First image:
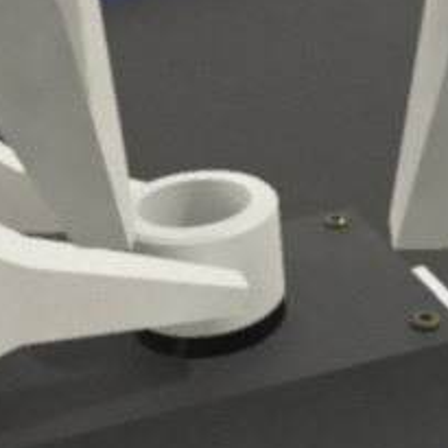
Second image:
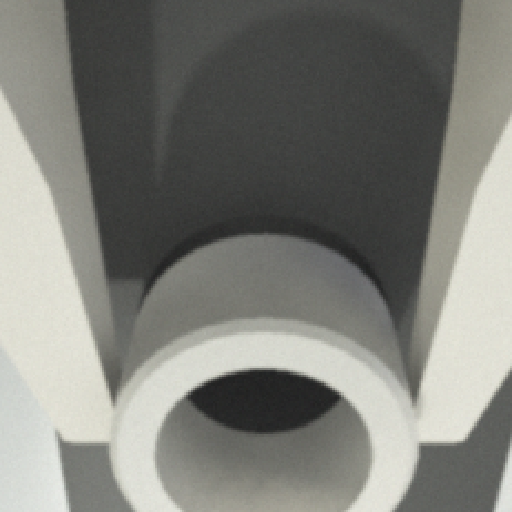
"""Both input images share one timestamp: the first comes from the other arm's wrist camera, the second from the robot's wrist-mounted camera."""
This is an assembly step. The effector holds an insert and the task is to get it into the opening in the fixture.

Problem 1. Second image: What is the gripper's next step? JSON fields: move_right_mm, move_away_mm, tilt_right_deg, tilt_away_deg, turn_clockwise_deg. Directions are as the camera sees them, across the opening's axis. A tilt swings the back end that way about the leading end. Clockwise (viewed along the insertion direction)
{"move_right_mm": 0.0, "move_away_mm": 0.0, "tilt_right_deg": 0, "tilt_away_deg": 0, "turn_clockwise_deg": 0}
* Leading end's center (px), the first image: x=206, y=292
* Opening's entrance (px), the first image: x=209, y=313
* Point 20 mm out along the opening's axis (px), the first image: x=193, y=201
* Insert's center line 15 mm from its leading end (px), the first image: x=194, y=207
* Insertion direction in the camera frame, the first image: [0.08, 0.87, 0.49]
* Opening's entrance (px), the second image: x=264, y=338
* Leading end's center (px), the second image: x=264, y=359
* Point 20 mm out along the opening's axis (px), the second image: x=263, y=461
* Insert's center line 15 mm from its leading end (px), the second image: x=263, y=454
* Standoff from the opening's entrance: 4.1 mm
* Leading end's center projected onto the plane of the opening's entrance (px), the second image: x=264, y=338
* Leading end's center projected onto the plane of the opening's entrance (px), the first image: x=209, y=313
